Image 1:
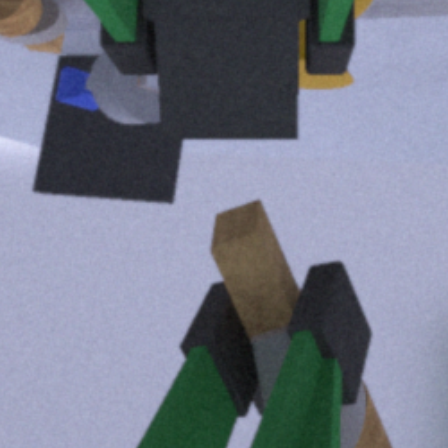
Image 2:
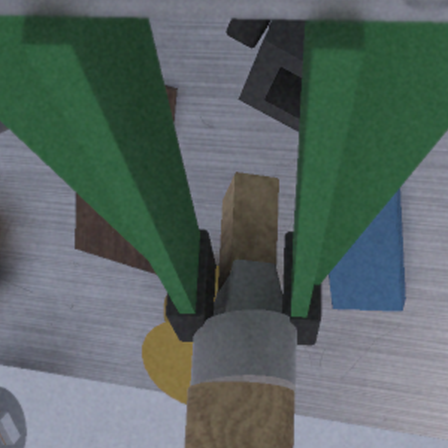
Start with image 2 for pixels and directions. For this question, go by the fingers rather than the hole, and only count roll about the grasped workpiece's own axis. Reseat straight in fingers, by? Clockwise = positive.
-15°
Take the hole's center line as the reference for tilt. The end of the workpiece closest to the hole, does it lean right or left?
It leans left.
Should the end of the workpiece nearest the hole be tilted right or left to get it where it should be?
right
